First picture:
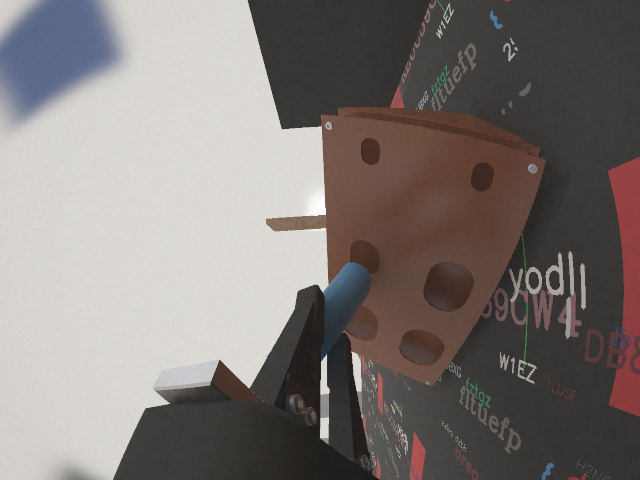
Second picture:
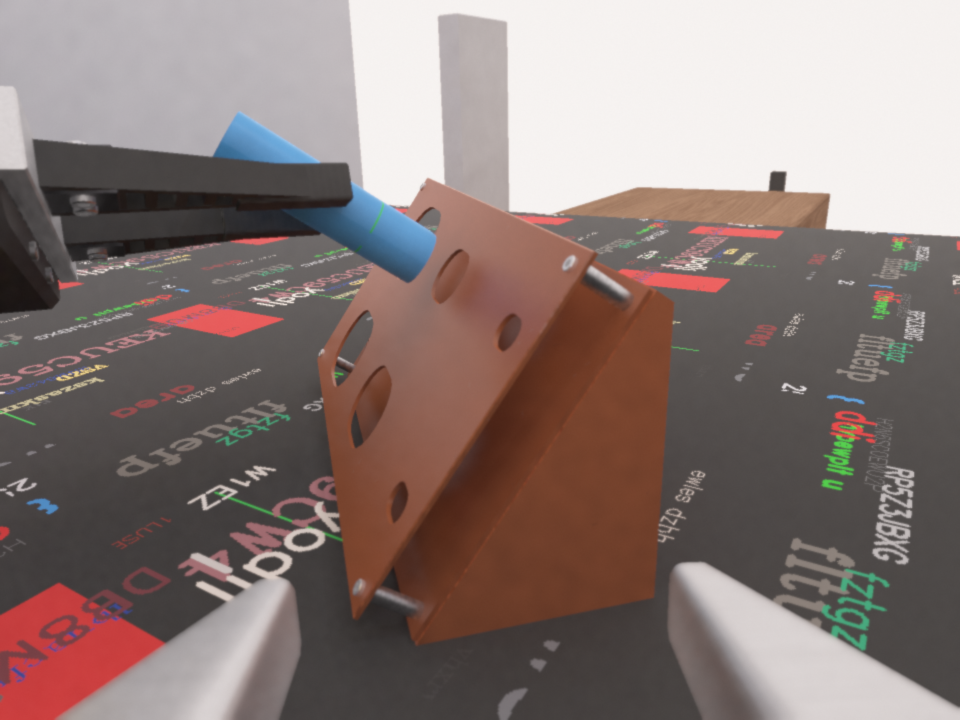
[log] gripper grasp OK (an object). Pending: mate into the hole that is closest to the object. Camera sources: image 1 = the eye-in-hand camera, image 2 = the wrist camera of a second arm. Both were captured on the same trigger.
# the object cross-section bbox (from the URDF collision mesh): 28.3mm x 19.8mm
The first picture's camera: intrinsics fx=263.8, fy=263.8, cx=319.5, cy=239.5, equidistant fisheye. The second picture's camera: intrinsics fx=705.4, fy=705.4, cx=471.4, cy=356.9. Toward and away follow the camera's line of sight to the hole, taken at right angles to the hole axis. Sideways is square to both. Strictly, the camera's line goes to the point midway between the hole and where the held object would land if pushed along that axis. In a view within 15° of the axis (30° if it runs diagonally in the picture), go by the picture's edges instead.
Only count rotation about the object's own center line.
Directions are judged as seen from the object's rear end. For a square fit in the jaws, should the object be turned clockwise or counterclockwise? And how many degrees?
counterclockwise, 26 deg
